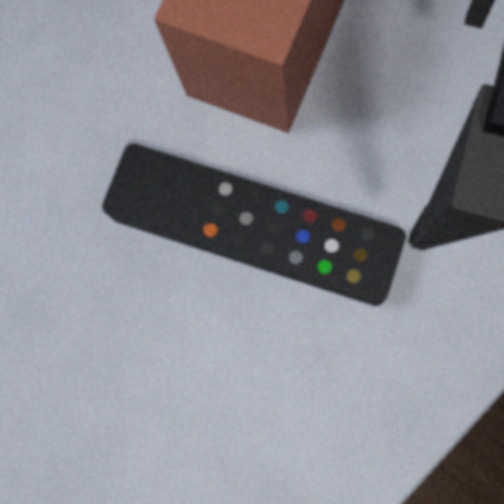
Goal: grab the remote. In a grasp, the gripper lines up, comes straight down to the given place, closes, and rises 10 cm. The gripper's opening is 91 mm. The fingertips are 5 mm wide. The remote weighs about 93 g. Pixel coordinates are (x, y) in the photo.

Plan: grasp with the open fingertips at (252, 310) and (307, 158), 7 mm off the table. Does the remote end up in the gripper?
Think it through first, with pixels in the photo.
Way in: clear.
The fingers overlap it by 10 mm from their tips.
Width at the pads: 41 mm
Once gripped, the pads press on it head-on.
Weight: about 93 g
Center of mass: (254, 224), 14 mm horizontally from the middle of where it's gripped
The pads can hold that.
Answer: Yes.
